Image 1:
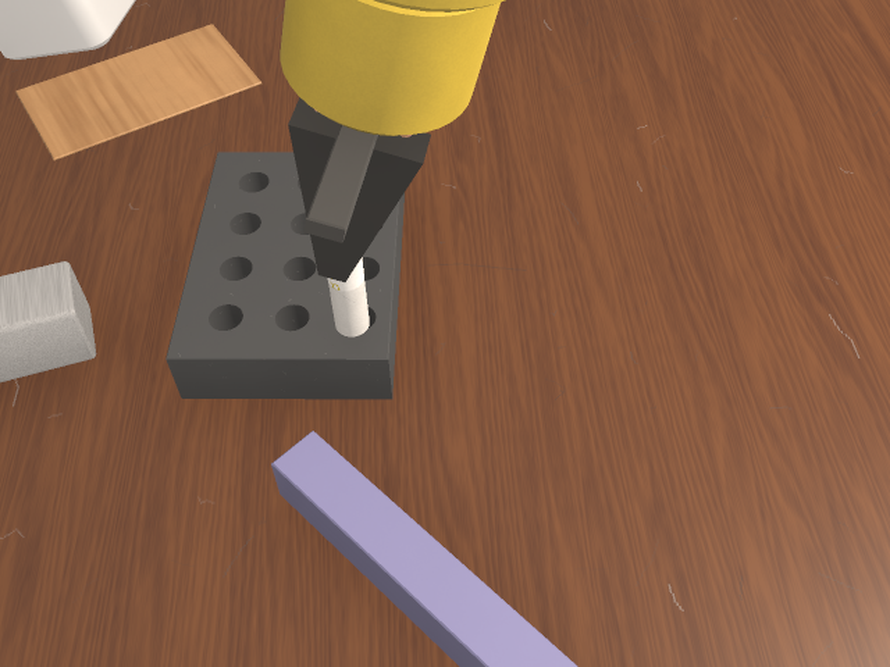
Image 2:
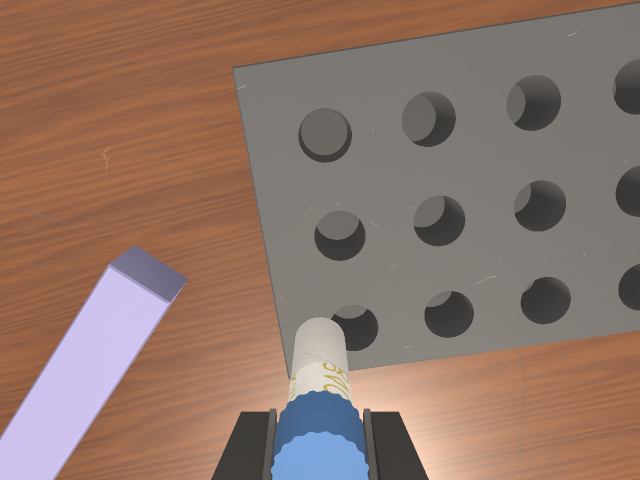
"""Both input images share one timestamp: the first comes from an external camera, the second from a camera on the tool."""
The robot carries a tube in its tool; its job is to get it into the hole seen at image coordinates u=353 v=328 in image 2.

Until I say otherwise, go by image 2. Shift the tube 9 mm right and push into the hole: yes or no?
Yes. It's already straight, so go ahead.
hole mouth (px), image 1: [358, 317]
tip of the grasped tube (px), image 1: [352, 325]
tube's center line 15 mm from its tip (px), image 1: [349, 300]
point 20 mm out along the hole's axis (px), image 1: [354, 284]
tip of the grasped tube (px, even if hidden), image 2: [319, 339]
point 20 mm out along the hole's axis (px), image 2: [358, 359]
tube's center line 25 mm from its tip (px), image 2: [319, 384]
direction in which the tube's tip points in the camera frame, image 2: [0.00, -0.23, 0.97]
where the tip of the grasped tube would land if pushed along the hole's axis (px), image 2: [319, 329]
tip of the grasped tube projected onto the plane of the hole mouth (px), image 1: [354, 336]
